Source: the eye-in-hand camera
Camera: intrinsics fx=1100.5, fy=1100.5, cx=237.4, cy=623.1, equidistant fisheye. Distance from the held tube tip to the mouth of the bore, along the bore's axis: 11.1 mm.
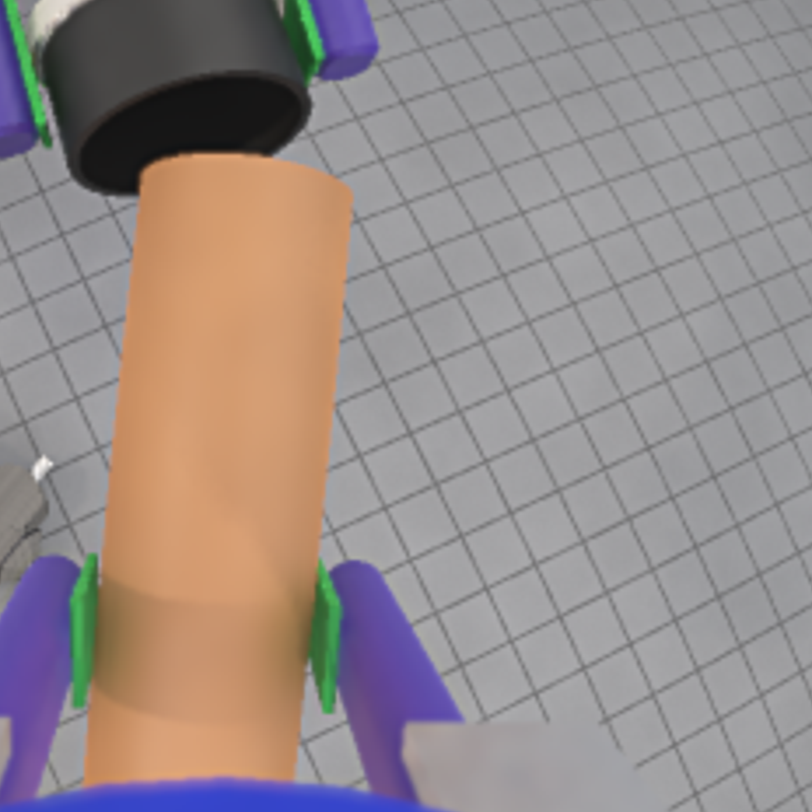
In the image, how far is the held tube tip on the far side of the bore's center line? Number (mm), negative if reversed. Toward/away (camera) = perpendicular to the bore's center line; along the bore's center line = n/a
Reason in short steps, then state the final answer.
Leading end at (247, 188), bore at (191, 138)
Gap along the axis ≈ 11.1 mm
Pushed straight in, it lands at (228, 130)
Its miss has a component of 3.1 px away from the camera
Scale that way ≈ 2.63 px/mm
Offset = 3.1 / 2.63 = 1.2 mm
Final answer: 1.2

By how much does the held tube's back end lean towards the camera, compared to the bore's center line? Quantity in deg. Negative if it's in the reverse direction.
-5

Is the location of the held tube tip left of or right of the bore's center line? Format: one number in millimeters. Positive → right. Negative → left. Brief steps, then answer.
Leading end at (247, 188), bore at (191, 138)
Gap along the axis ≈ 11.1 mm
Pushed straight in, it lands at (228, 130)
Its miss has a component of 38.1 px right
Scale that way ≈ 6.12 px/mm
Offset = 38.1 / 6.12 = 6.2 mm
Final answer: 6.2

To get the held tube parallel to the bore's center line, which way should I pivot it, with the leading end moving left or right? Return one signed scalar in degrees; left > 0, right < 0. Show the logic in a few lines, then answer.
Leading end at (247, 188)
50 mm back along its center line: (216, 494)
If it were straight, that would be at (336, 480)
The difference has a component of 120.6 px left
At about 6.46 px/mm, that's 120.6 / 6.46 = 18.7 mm
Its back end leans asin(18.7 / 50) = 22° that way, so its leading end points right
Final answer: 22

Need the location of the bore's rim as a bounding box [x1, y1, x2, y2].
[78, 76, 302, 192]

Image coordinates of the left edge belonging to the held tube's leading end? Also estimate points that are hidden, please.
(143, 182)

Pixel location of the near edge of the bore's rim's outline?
(172, 86)

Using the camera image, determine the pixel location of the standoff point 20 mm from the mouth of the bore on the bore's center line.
(224, 245)

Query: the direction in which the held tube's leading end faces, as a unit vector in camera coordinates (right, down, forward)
[0.10, -0.99, -0.10]

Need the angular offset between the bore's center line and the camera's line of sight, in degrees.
64
